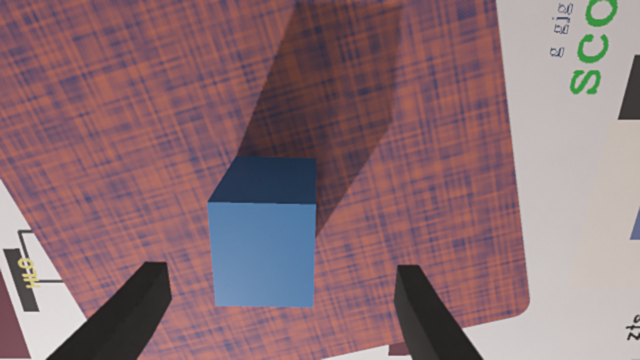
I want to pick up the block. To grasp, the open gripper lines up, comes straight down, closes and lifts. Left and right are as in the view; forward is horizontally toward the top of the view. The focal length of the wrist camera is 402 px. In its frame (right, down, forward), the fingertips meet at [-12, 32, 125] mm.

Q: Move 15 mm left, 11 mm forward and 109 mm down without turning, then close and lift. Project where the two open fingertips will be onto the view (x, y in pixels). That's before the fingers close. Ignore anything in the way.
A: [208, 147] and [334, 149]

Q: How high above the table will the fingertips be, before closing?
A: 36 mm

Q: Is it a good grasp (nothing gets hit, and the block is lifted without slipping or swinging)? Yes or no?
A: No
